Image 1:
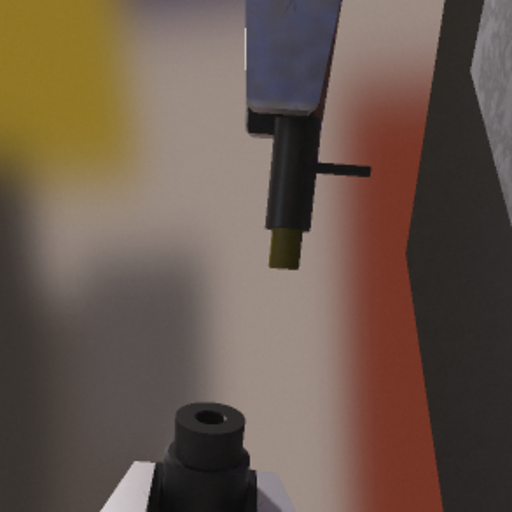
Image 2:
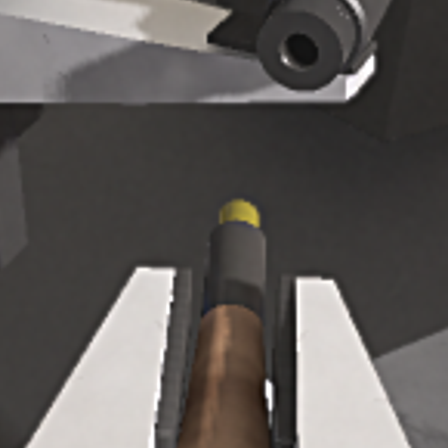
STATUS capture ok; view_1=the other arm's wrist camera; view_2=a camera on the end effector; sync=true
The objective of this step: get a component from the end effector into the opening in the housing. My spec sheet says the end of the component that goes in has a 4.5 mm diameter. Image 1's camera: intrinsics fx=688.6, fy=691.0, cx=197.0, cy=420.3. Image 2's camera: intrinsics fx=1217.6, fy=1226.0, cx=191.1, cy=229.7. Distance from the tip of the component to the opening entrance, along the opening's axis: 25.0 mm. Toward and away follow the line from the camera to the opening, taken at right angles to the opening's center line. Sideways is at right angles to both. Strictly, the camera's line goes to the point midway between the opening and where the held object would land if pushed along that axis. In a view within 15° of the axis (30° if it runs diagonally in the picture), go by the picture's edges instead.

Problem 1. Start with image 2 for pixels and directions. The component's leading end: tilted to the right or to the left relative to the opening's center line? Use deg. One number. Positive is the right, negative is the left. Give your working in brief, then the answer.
Leading end at (238, 215)
30 mm back along its center line: (227, 395)
If it were straight, that would be at (142, 382)
The difference has a component of 79.1 px to the right
At about 10.31 px/mm, that's 79.1 / 10.31 = 7.7 mm
Its back end leans asin(7.7 / 30) = 15° that way, so its leading end points to the left
Answer: -15
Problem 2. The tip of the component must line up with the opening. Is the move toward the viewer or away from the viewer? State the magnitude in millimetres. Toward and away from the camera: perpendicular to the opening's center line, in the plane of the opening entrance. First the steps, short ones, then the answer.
Image 2: leading end at (238, 215), opening at (299, 51)
Image 1: leading end at (283, 268), opening at (210, 417)
Let g be the gap along the axis, d the offset away from image 2's camera, and s the offset to the right in image 2
s ≈ 3.9 mm
In image 2 it looks 19.5 mm out along the axis: 0.51 g + 0.86 d - 0.02 s = 19.5
In image 1 it looks 22.5 mm out along the axis: 0.9 g - 0.19 d + 0.4 s = 22.5
Solving: g = 24.9 mm, d = 8.0 mm
Answer: 8.0 mm toward
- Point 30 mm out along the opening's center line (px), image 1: (226, 229)
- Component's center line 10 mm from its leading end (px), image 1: (290, 197)
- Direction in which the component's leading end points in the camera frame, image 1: [-0.08, 0.98, 0.18]
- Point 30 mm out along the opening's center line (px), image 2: (223, 173)
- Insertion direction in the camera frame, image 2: [0.34, -0.55, 0.76]
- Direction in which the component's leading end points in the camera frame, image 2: [0.07, -0.58, 0.81]
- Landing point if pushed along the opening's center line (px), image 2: (298, 112)
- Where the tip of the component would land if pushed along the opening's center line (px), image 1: (264, 421)
